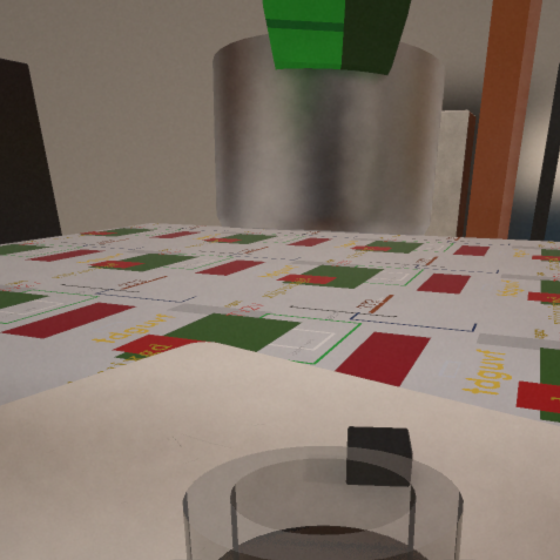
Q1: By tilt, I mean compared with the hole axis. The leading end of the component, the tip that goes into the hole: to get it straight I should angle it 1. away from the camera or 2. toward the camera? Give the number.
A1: 2

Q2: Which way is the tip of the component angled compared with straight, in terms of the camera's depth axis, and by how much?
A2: Away from the camera, 3.2°

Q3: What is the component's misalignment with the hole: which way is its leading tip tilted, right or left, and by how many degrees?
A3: Left, 2.3 degrees

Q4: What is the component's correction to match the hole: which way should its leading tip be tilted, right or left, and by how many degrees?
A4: Right, 2.3 degrees
